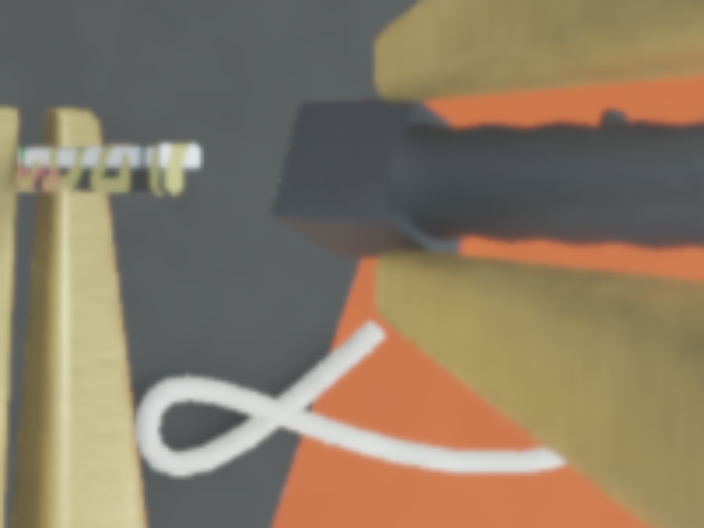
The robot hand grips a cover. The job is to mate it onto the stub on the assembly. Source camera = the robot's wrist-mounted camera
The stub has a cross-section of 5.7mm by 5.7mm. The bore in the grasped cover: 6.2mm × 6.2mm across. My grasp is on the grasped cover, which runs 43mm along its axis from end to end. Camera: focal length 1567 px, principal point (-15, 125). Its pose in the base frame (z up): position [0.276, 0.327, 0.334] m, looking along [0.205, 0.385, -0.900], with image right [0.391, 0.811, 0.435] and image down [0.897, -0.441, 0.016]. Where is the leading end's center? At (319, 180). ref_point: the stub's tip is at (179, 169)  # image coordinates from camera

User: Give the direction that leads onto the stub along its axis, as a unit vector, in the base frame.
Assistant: [0.03, -0.02, -1.00]
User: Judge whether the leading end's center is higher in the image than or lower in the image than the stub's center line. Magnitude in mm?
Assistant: 1 mm lower
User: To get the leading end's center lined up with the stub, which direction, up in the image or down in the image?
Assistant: Up
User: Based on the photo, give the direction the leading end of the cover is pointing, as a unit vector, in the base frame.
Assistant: [-0.08, -0.24, -0.97]
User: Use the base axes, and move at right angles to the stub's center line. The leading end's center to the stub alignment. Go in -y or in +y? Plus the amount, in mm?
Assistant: 4 mm +y
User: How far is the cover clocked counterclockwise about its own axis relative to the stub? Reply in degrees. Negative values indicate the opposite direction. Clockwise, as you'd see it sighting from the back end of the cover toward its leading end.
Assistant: -22
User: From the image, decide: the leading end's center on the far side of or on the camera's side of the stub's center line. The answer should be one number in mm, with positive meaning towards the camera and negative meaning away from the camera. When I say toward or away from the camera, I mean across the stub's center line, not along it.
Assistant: +3
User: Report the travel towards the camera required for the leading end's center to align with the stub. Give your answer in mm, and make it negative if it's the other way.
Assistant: -3
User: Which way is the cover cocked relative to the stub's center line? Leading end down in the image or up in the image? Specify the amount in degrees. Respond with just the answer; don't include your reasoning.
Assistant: 0°
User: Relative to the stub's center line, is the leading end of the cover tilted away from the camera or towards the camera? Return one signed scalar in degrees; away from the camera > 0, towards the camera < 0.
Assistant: -14
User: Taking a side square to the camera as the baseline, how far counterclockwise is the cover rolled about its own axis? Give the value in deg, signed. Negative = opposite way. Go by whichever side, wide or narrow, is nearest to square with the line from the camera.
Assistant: -22
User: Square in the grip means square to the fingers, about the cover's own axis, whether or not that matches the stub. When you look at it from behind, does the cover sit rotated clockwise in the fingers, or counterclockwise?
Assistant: clockwise
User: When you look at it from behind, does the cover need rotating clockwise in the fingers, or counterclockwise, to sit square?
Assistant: counterclockwise
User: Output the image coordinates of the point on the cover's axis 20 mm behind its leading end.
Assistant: (503, 183)
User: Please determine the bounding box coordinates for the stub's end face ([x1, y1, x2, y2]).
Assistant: [158, 144, 200, 194]
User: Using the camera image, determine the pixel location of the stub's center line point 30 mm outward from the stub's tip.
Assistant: (346, 169)
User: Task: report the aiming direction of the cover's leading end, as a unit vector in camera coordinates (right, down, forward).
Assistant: [-0.64, 0.01, 0.76]
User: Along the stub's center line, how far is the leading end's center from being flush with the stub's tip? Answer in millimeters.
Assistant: 30 mm
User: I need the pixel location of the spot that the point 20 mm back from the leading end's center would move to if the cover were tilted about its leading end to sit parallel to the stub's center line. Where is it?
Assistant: (466, 182)
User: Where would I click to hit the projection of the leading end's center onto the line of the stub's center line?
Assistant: (347, 169)
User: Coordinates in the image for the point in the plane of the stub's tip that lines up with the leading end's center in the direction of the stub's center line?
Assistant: (154, 178)
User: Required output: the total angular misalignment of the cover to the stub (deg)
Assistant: 14
